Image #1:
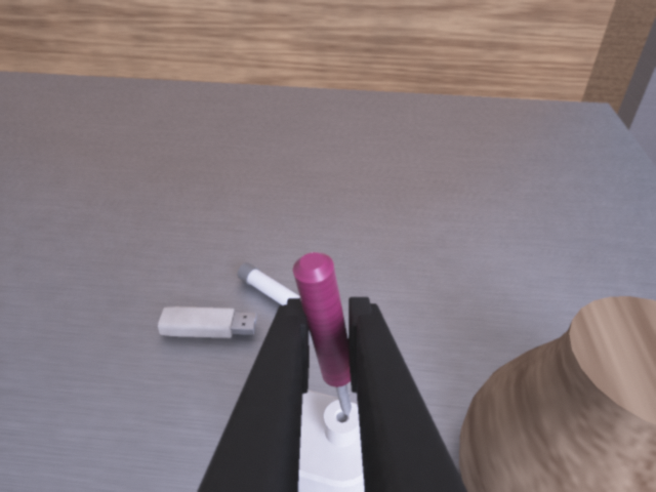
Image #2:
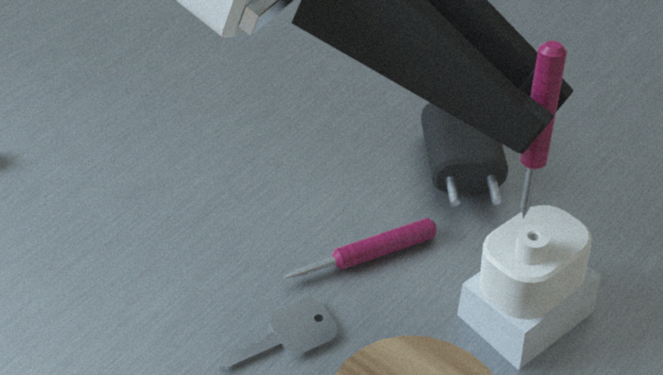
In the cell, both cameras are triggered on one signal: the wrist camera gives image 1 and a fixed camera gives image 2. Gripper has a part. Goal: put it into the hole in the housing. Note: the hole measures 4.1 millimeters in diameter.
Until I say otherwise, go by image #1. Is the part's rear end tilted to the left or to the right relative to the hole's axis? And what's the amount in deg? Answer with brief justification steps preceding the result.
Leading end at x=348, y=415
50 mm back along its center line: x=326, y=323
If it were straight, that would be at x=351, y=320
The difference has a component of 24.8 px to the left
At about 3.87 px/mm, that's 24.8 / 3.87 = 6.4 mm
Its rear end leans asin(6.4 / 50) = 7° that way, so its leading end points to the right
=> Left, 7°
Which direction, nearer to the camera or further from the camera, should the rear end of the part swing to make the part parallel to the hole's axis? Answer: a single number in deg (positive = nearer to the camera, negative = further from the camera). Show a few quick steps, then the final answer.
If it were straight, the part would be seen about 28° from end-on
It's seen about 28° from end-on
Its rear end leans 28 - 28 = 0°
=> 0
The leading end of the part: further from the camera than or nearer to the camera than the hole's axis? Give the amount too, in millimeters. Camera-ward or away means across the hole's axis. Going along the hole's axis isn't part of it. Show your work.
Image #1: leading end at x=348, y=415, hole at x=342, y=416
Image #2: leading end at x=523, y=217, hole at x=533, y=235
Let g be the gap along the axis, d the offset away from image #1's camera, and s the offset to the right in image #1
s ≈ 2.0 mm
In image #1 it looks 0.3 mm out along the axis: 0.47 g + 0.88 d - 0.01 s = 0.3
In image #2 it looks 6.1 mm out along the axis: 0.7 g - 0.27 d - 0.66 s = 6.1
Solving: g = 8.9 mm, d = -4.4 mm
=> Nearer, 4.4 mm
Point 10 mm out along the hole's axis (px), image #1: x=342, y=401
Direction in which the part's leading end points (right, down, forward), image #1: [0.14, 0.70, 0.70]
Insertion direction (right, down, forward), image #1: [0.01, 0.72, 0.69]
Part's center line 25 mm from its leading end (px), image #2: x=532, y=163
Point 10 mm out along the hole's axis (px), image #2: x=536, y=217
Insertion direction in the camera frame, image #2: [0.04, 0.73, 0.68]
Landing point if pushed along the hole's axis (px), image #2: x=521, y=234
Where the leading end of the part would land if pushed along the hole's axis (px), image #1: x=347, y=428
